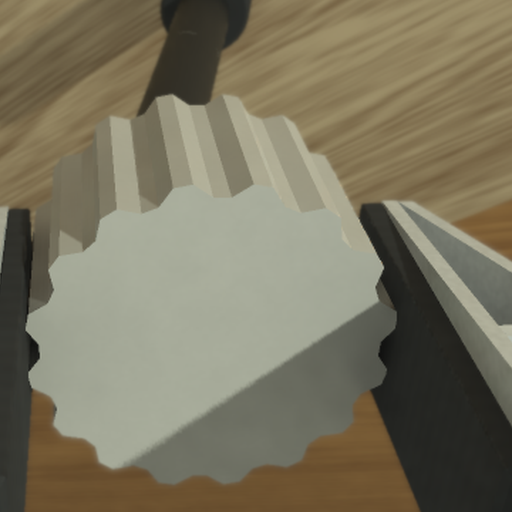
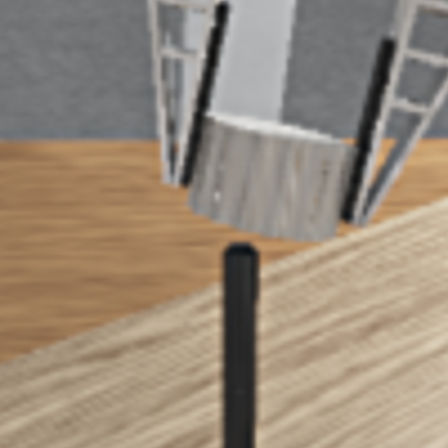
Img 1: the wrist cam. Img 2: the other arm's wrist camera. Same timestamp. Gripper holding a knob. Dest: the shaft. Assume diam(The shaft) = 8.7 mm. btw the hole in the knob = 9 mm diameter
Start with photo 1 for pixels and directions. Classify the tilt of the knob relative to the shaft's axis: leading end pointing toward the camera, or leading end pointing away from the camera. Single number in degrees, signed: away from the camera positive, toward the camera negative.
3

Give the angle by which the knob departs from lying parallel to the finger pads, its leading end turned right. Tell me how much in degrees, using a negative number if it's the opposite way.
0

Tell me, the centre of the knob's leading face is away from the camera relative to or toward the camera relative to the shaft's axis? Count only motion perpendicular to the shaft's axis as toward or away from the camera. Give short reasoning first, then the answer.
Photo 1: leading end at (188, 240), shaft at (156, 166)
Photo 2: leading end at (260, 220), shaft at (241, 244)
Let g be the gap along the axis, d the offset away from photo 1's camera, and s the offset to the right in photo 1
s ≈ 5.6 mm
In photo 1 it looks 6.9 mm out along the axis: 0.45 g + 0.89 d - 0.05 s = 6.9
In photo 2 it looks 5.6 mm out along the axis: 0.98 g - 0.21 d - 0.05 s = 5.6
Solving: g = 7.0 mm, d = 4.5 mm
Final answer: Away

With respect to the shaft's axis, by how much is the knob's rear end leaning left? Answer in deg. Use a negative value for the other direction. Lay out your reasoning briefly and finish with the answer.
Leading end at (188, 240)
20 mm back along its center line: (208, 345)
If it were straight, that would be at (165, 346)
The difference has a component of 41.3 px right
At about 10.56 px/mm, that's 41.3 / 10.56 = 3.9 mm
Its rear end leans asin(3.9 / 20) = 11° that way, so its leading end points left
Final answer: -11

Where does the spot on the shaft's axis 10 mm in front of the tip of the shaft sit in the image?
(144, 207)

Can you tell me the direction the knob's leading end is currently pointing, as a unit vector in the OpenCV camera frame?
[-0.02, -0.55, 0.84]

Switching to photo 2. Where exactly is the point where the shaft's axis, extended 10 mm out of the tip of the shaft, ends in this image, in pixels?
(241, 202)

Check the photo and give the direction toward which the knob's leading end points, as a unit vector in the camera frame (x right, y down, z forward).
[-0.21, 0.95, 0.23]

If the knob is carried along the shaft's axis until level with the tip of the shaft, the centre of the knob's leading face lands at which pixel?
(260, 250)

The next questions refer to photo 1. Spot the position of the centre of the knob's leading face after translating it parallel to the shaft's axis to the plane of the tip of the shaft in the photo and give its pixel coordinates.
(194, 211)

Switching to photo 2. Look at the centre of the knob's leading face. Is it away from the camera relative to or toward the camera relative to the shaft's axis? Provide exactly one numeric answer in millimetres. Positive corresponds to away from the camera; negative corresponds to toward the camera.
-5.6

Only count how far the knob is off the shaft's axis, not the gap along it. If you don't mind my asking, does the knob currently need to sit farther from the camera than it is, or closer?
farther
